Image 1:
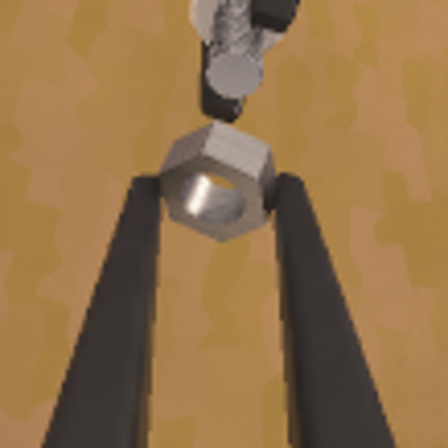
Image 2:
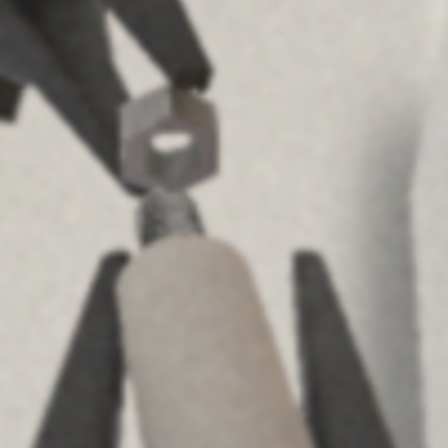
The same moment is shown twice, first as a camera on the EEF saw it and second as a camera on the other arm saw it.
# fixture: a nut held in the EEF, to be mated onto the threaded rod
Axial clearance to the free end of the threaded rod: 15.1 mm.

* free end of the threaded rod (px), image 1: (234, 77)
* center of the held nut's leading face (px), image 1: (226, 164)
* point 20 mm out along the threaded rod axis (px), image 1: (224, 173)
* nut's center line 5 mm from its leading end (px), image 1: (216, 190)
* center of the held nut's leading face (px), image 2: (171, 157)
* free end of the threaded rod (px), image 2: (165, 214)
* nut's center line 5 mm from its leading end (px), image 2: (168, 134)
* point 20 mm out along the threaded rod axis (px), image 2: (146, 135)
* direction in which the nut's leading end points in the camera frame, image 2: [0.11, 0.71, -0.70]
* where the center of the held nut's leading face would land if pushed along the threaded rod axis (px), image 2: (188, 219)
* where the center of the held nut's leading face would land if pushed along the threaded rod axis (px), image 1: (233, 93)
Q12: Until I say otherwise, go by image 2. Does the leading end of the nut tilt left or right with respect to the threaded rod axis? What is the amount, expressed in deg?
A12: left, 5.7°
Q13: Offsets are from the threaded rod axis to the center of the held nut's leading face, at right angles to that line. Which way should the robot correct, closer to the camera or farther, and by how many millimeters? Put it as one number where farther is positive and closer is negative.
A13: -1.5 mm
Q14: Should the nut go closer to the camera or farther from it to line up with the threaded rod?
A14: Closer
